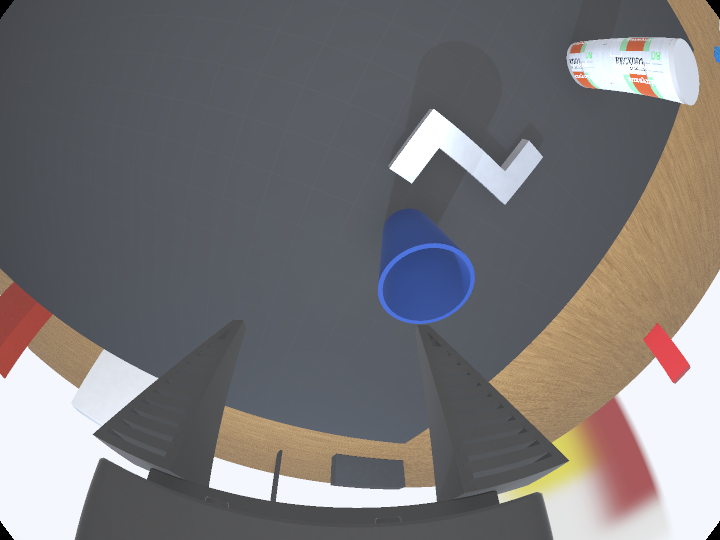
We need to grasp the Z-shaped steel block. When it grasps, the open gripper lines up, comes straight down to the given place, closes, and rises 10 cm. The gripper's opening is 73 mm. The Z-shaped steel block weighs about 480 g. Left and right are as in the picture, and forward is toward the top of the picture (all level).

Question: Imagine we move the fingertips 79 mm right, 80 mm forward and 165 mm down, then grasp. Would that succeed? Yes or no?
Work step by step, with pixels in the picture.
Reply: Open fingertips: (393, 110) and (472, 120)
Their height above the table: 7 mm
Way in: clear.
The fingers overlap it by 6 mm from their tips.
They meet a corner or a slope.
That's too steep for friction to hold.
Answer: No
